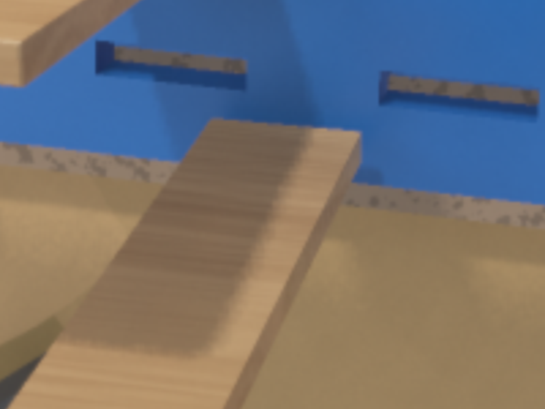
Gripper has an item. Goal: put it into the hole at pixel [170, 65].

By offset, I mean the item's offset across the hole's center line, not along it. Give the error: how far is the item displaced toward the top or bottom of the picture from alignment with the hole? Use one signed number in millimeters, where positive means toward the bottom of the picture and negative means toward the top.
+6.4 mm
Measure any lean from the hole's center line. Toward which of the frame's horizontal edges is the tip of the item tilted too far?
Toward the top edge
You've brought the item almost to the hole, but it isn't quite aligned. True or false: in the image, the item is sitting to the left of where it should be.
False
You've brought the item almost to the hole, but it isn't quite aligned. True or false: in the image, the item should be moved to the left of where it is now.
True
